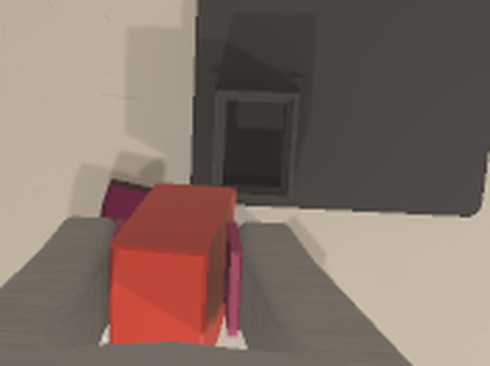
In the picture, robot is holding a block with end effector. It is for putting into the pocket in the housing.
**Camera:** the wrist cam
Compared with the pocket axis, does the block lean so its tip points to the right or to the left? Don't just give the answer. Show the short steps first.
Tip at [194, 241]
30 mm back along its center line: [163, 303]
If it were straight, that would be at [181, 304]
The difference has a component of 17.7 px to the left
At about 6.63 px/mm, that's 17.7 / 6.63 = 2.7 mm
Its back end leans asin(2.7 / 30) = 5° that way, so its tip points to the right
Answer: right
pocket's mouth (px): [253, 146]
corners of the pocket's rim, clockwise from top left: [226, 101], [286, 104], [280, 189], [222, 186]
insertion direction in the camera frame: [0.10, -0.30, 0.95]
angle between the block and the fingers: 9 deg
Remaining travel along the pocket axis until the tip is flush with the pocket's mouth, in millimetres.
Can't tell exactly from nearly end-on: roughly 61 to 86 mm. A look from the side would help.
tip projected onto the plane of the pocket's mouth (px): [214, 143]
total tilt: 5 deg
